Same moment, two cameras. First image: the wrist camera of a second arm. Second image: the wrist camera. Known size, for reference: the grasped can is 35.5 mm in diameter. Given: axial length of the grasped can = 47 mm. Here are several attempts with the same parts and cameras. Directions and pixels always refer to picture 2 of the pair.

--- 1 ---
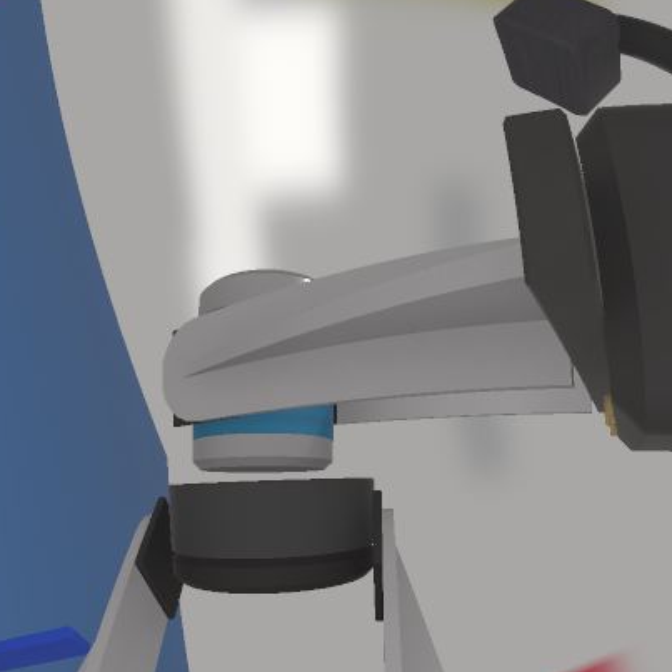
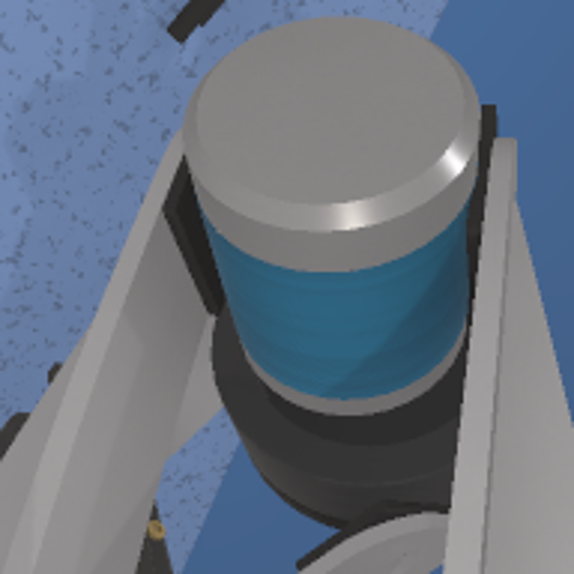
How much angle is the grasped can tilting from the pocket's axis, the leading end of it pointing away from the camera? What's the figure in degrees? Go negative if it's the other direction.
1
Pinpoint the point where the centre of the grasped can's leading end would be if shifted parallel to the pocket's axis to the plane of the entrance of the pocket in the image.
[354, 329]
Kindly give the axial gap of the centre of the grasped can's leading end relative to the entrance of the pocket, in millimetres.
3

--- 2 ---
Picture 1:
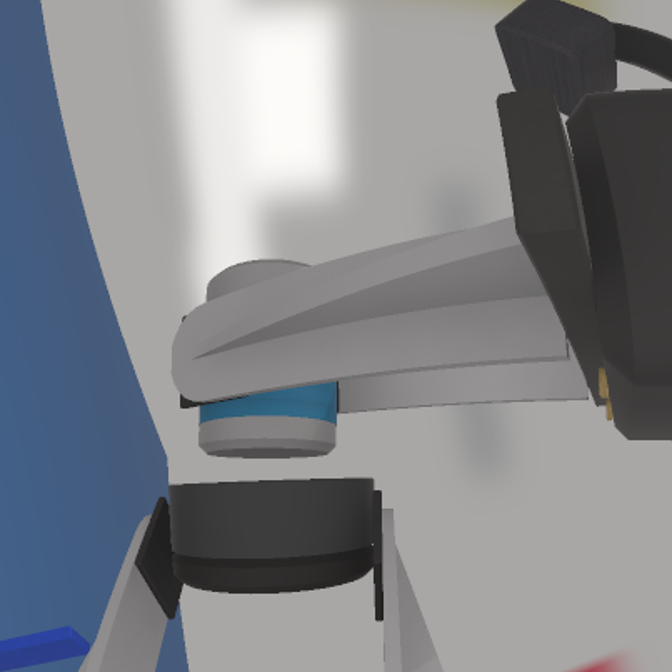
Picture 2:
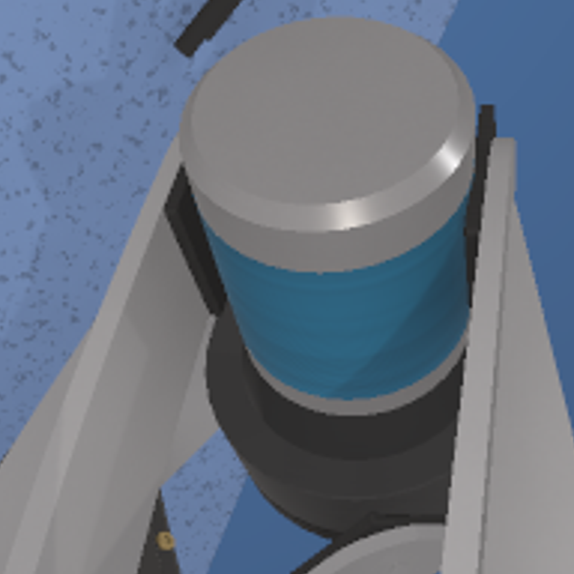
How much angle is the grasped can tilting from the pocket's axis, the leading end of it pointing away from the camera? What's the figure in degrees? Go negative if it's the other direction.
1
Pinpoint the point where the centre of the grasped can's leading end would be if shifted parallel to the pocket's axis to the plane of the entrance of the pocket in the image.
[362, 342]
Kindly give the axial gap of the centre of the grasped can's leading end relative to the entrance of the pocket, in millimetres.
7

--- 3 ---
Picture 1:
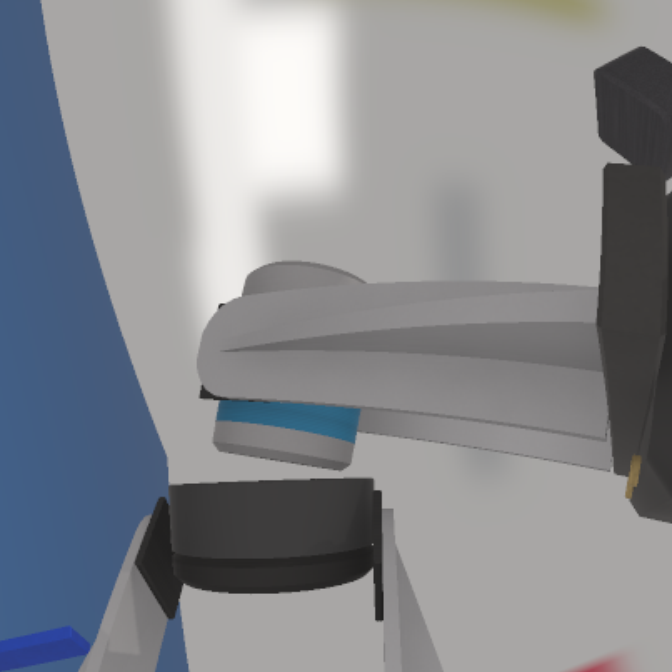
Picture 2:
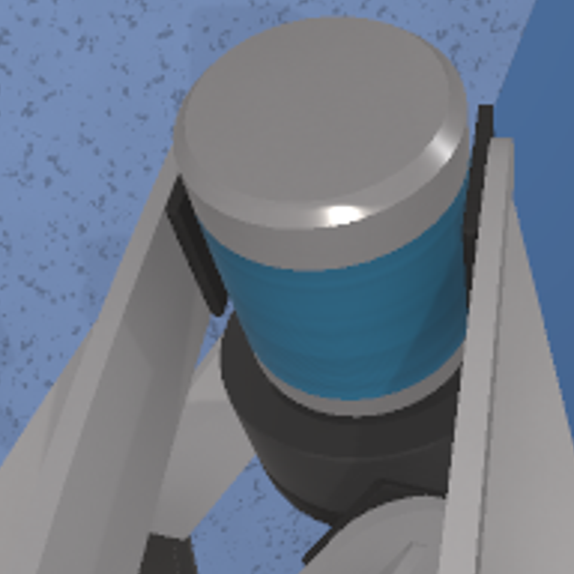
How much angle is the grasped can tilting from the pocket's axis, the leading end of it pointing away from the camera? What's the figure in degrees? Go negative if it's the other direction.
11
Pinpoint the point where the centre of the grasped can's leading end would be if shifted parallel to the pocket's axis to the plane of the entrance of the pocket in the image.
[369, 341]
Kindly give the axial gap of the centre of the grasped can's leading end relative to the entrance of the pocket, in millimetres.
5

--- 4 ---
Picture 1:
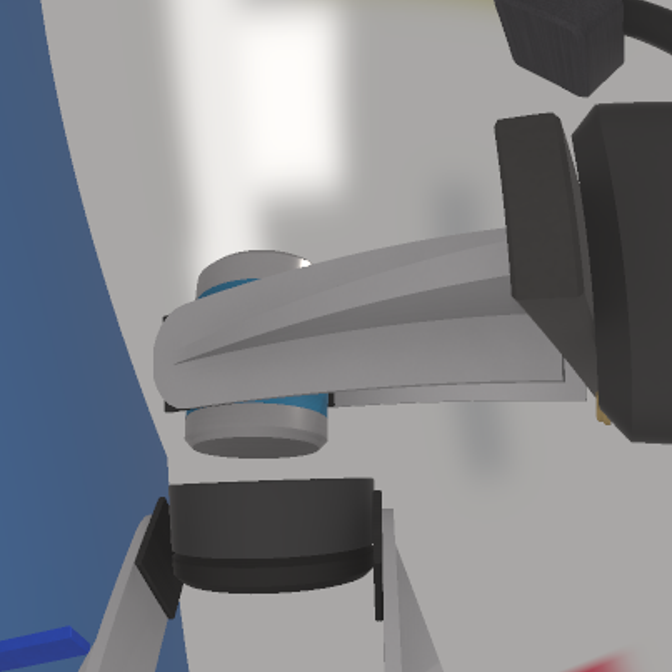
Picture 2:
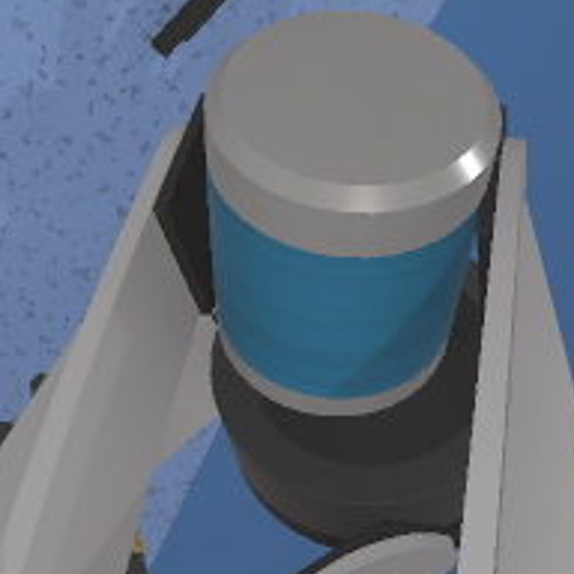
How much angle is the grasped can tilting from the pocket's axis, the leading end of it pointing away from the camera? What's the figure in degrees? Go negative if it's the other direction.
-1
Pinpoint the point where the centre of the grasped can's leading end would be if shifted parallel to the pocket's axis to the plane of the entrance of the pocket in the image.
[336, 349]
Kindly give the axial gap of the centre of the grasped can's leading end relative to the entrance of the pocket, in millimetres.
8

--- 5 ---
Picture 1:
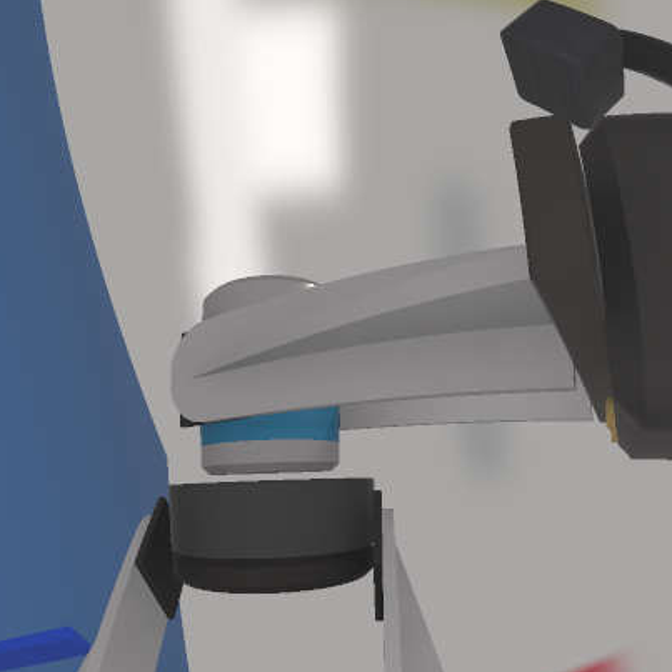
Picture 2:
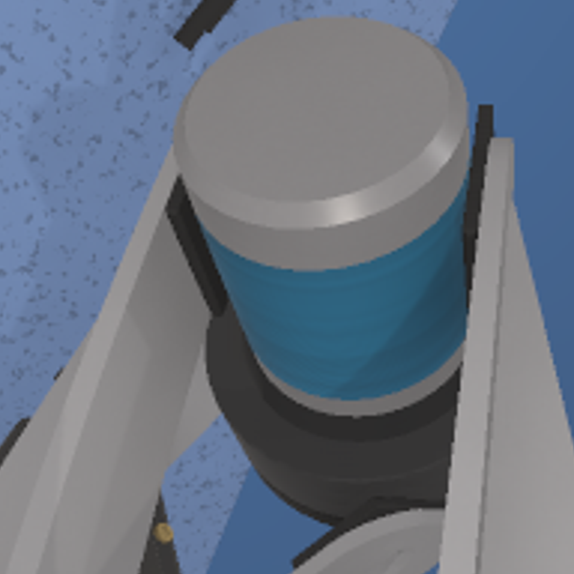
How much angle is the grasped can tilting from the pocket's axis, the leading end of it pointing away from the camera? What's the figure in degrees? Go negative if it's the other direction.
0
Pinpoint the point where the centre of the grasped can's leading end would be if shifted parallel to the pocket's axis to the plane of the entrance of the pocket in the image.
[365, 327]
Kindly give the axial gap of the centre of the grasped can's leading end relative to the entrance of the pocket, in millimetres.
2

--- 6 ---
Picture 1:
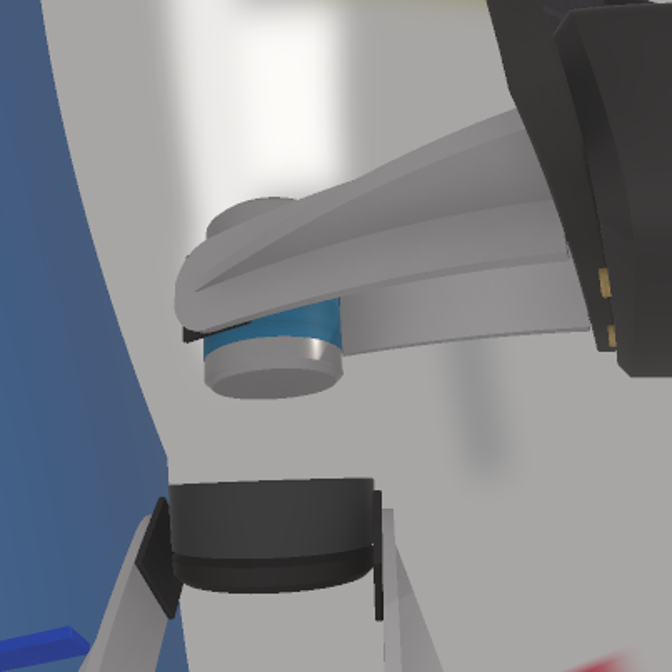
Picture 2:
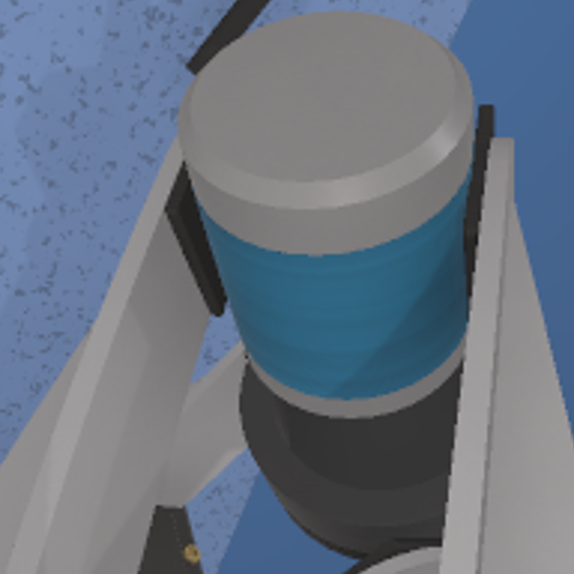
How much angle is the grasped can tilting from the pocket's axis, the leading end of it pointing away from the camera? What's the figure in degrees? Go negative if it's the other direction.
-3
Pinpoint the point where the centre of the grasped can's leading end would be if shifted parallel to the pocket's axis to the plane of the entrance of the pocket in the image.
[376, 397]
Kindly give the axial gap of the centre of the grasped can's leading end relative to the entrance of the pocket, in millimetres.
24
